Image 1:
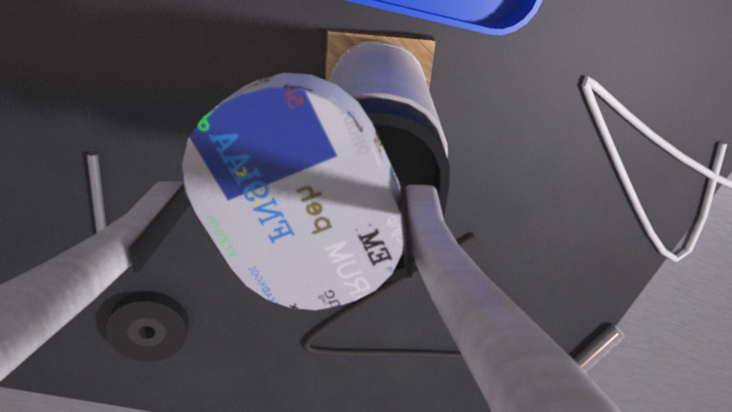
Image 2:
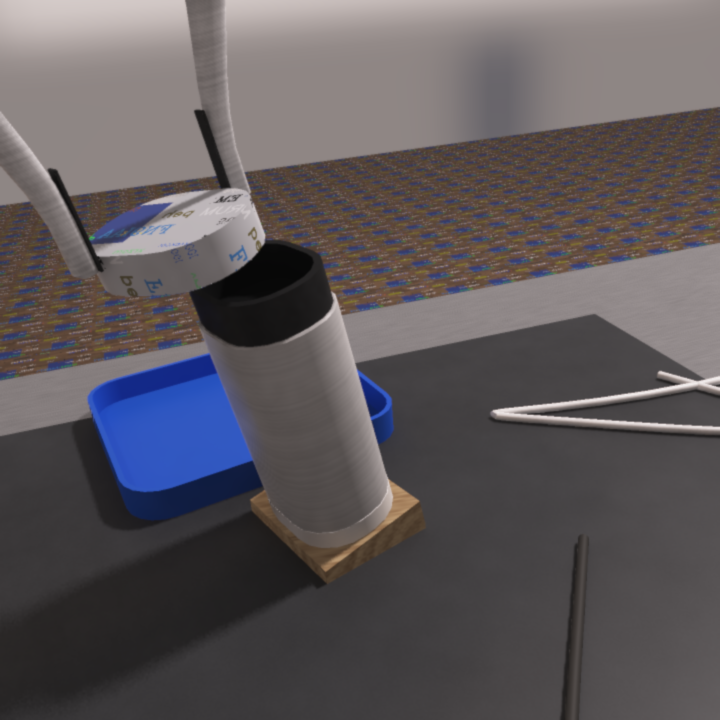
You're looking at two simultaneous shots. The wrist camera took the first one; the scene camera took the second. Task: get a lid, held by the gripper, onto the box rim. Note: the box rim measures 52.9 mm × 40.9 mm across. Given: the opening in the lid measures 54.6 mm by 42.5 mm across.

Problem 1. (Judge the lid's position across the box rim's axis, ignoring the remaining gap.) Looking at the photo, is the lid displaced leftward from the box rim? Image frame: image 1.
Yes
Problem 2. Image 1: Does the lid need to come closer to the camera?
No.
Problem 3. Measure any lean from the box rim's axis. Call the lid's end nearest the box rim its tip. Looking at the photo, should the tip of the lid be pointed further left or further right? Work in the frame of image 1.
It should be pointed further left.
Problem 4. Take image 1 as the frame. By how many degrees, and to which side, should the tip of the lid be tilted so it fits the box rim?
3° to the left
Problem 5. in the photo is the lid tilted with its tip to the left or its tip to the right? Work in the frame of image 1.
right
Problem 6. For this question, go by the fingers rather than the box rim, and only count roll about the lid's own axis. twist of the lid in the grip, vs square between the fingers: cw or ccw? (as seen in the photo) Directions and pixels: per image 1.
ccw
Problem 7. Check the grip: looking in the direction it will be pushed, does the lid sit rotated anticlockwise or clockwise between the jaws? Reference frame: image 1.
It sits rotated anticlockwise between the jaws.
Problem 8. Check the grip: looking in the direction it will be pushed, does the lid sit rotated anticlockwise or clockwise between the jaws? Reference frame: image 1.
It sits rotated anticlockwise between the jaws.
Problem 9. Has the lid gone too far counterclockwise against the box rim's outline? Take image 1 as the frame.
Yes
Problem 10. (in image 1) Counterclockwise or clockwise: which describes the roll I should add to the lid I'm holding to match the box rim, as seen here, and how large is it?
Clockwise, 29°.
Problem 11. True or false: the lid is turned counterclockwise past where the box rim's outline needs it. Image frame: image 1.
True
